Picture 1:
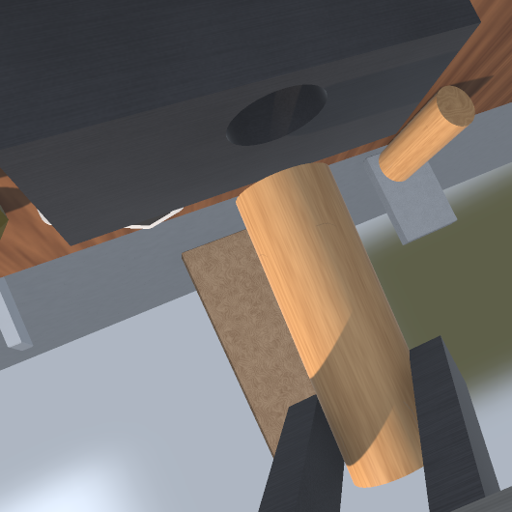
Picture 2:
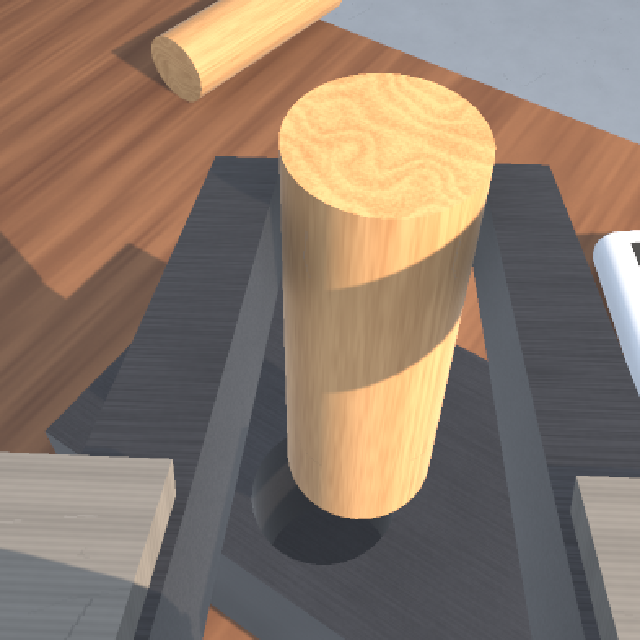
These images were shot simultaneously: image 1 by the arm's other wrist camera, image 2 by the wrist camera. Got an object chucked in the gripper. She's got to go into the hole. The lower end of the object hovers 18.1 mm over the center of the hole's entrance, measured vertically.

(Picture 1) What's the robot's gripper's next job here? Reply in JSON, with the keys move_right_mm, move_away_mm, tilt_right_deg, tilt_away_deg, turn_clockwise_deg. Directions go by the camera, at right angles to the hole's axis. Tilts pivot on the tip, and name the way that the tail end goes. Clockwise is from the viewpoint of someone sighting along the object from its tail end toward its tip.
{"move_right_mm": 7.0, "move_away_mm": -1.7, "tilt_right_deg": 2, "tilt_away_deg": 0, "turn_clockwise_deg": 0}
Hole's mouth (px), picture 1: (277, 117)
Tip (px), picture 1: (283, 186)
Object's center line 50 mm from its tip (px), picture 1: (354, 350)
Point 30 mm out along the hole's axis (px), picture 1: (323, 211)
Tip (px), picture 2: (358, 450)
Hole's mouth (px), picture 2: (324, 491)
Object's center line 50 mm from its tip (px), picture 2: (373, 292)
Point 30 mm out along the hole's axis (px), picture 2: (320, 418)
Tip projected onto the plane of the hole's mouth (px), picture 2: (358, 492)
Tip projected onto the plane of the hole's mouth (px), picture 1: (256, 129)

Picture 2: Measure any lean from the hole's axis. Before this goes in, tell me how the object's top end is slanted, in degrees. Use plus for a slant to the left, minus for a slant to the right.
-2°

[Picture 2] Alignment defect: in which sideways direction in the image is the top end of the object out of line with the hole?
Right
